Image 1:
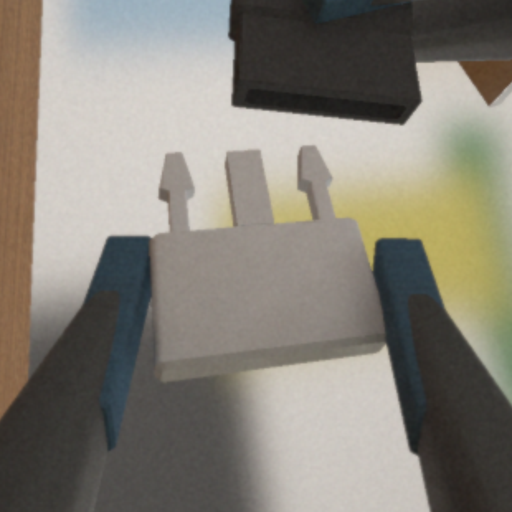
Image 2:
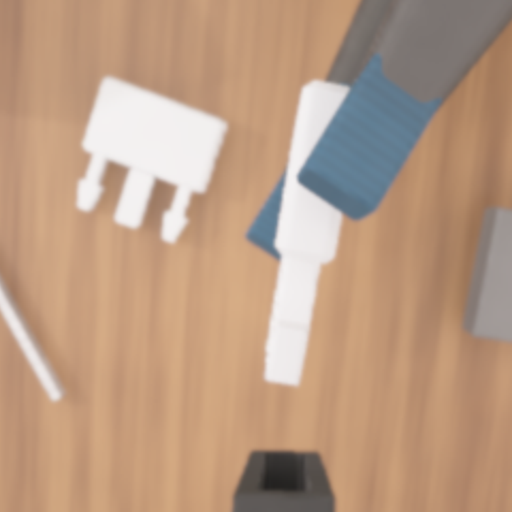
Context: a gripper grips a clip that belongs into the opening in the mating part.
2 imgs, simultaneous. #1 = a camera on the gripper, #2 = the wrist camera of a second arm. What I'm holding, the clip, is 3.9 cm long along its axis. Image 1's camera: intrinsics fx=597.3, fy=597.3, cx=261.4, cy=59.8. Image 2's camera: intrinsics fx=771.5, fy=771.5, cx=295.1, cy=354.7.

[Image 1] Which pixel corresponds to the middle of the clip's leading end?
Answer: (241, 155)

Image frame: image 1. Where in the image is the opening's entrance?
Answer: (326, 104)

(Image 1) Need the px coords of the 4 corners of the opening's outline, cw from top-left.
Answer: (248, 88), (408, 106), (398, 119), (243, 103)

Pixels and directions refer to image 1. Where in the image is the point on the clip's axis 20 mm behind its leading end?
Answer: (257, 247)

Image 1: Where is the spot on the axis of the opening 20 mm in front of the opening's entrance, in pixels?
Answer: (331, 190)

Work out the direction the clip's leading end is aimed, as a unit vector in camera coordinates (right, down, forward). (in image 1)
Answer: [-0.16, -0.72, 0.67]

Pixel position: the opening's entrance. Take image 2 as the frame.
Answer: (284, 468)

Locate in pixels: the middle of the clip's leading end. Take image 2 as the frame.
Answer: (280, 364)

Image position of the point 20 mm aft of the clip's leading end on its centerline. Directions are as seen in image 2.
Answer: (303, 236)

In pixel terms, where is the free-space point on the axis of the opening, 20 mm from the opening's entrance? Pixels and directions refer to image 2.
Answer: (288, 317)

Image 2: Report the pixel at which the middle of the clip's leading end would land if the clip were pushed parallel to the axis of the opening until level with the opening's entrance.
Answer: (278, 451)

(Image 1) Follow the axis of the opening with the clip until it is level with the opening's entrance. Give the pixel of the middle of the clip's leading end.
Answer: (243, 98)

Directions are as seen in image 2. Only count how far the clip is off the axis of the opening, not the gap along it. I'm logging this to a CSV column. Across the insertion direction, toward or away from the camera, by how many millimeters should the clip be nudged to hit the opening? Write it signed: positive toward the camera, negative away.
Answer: 18.1

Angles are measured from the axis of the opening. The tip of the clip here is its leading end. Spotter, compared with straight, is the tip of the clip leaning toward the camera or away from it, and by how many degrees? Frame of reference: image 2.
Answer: Away from the camera, 9°

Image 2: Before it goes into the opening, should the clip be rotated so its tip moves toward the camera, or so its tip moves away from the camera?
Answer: It should be rotated so its tip moves toward the camera.

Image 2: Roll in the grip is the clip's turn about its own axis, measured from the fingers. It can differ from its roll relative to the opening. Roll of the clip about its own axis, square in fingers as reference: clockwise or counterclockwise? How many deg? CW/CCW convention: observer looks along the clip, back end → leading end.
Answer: 8° clockwise

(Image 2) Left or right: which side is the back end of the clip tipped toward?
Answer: Right

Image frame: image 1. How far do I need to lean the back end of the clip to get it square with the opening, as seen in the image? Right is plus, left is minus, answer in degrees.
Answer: -10°

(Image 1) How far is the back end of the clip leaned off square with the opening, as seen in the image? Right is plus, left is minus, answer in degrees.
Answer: 10°
